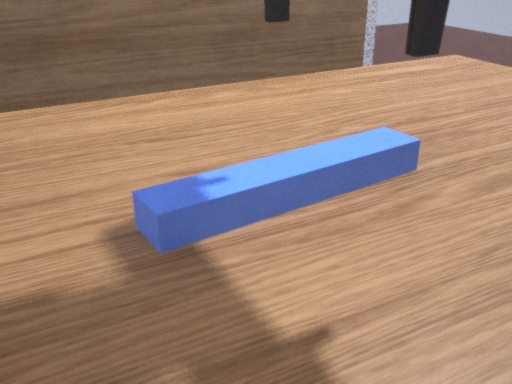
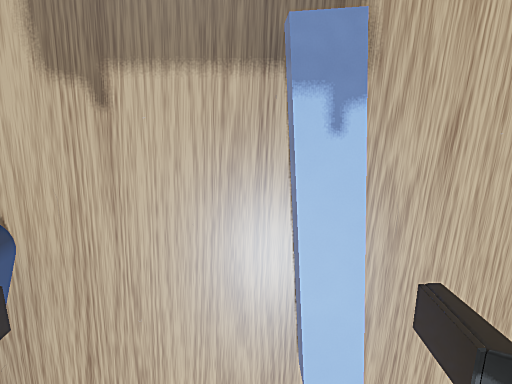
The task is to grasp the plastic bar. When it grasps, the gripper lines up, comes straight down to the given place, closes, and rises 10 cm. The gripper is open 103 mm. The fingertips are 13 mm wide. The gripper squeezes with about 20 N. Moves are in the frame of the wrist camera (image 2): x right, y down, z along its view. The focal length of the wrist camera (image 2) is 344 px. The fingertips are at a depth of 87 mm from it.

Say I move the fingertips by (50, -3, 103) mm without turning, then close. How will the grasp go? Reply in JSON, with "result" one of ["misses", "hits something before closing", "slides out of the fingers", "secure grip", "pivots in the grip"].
{"result": "secure grip"}

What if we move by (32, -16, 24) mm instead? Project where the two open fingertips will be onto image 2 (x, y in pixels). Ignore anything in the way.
(159, 233) and (478, 232)

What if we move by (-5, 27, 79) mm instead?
(116, 309) and (329, 308)
